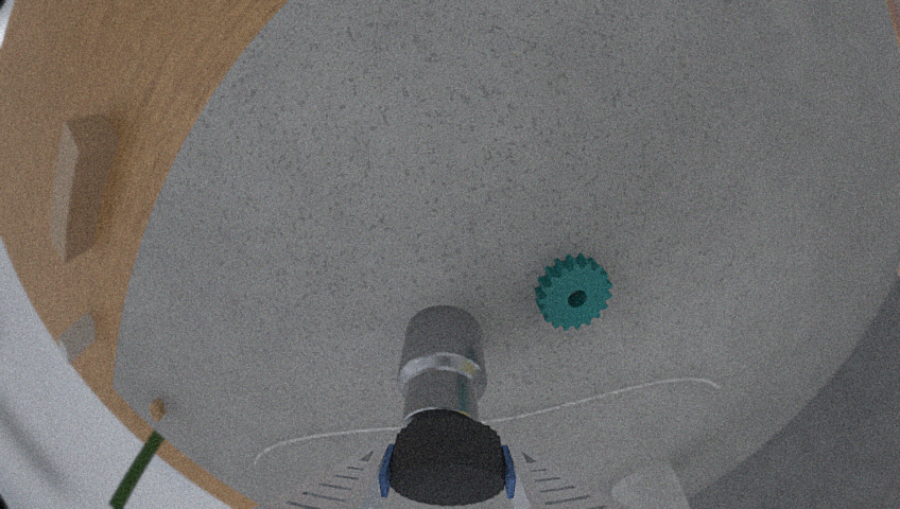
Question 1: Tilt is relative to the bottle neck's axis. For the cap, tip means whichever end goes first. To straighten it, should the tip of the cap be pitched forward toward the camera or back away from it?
The tip should be pitched back away from the camera.

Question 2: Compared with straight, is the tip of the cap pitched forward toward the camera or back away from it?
The tip is pitched forward toward the camera.

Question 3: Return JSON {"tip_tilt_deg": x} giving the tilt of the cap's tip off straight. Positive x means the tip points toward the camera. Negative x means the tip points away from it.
{"tip_tilt_deg": 2}

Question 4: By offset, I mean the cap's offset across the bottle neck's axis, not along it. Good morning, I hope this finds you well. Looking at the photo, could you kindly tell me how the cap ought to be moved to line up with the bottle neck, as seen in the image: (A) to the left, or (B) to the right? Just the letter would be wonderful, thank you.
A

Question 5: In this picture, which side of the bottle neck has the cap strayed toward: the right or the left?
It has strayed toward the right.

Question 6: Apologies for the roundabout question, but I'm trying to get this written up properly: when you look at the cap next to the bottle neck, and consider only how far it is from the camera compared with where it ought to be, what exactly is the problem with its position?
It's too close to the camera

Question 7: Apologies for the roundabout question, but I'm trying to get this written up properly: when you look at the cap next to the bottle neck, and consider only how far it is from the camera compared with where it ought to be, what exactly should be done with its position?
Move it farther from the camera
